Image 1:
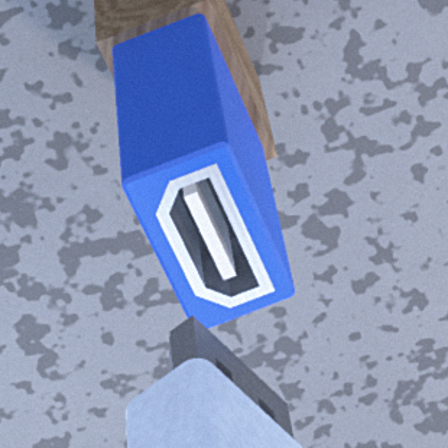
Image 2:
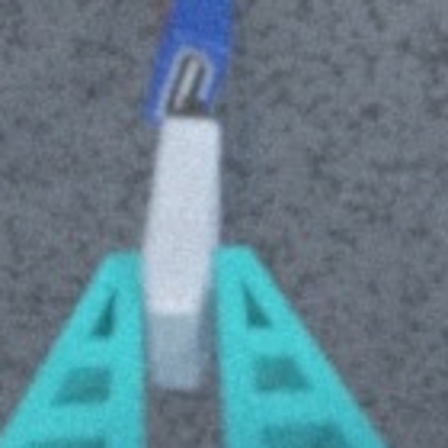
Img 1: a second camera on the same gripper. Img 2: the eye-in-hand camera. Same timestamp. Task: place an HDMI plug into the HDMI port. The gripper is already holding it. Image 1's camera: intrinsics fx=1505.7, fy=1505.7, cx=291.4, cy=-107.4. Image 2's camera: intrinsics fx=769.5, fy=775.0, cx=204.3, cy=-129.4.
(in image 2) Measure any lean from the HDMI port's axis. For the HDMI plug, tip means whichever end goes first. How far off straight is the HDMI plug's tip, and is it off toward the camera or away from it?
1.6°, toward the camera
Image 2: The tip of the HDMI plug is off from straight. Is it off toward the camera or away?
toward
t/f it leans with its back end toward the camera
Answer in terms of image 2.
false
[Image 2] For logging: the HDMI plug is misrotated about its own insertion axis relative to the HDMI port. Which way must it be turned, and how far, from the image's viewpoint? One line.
clockwise 18.0 degrees
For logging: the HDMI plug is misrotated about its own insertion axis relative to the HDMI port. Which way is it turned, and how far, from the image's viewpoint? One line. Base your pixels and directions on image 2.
counterclockwise 18.0 degrees
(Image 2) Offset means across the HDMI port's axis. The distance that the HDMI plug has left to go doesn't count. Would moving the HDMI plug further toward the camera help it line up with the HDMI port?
No
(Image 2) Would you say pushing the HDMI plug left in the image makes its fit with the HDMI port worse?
No
